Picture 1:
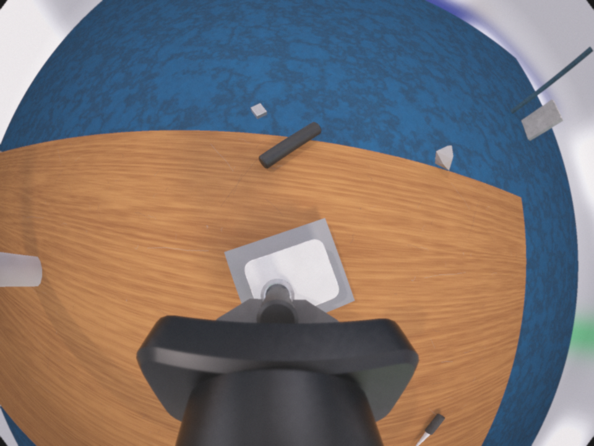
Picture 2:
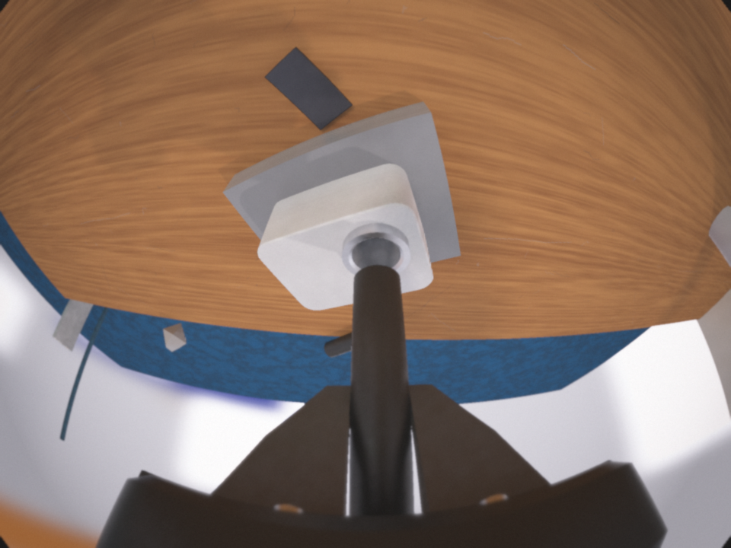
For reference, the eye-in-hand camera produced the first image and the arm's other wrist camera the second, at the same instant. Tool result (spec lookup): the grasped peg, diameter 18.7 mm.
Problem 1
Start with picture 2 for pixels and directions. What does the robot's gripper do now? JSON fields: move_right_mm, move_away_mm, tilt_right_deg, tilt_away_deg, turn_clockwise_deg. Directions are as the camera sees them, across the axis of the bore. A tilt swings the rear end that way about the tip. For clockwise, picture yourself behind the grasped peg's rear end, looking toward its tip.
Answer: {"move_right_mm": 0.0, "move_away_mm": 0.1, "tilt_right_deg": 0, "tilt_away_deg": -2, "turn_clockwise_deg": 0}
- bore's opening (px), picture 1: (277, 296)
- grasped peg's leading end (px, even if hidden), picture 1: (277, 297)
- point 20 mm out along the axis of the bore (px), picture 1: (277, 299)
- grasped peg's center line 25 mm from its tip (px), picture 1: (277, 301)
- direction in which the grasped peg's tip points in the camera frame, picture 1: [-0.08, 0.21, 0.97]
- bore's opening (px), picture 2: (376, 258)
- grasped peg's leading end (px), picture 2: (376, 276)
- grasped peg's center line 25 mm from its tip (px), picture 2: (378, 332)
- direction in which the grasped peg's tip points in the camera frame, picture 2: [0.00, -0.78, 0.62]
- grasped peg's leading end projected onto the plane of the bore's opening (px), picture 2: (376, 258)
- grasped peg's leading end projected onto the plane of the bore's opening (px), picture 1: (277, 296)
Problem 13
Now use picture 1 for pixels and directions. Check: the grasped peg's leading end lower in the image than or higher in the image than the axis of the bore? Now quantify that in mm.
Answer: 0.1 mm lower
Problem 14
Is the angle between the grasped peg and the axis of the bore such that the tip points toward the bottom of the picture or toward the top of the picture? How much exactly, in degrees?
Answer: 2° down
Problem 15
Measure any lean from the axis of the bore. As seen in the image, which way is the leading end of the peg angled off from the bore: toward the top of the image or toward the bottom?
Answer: bottom
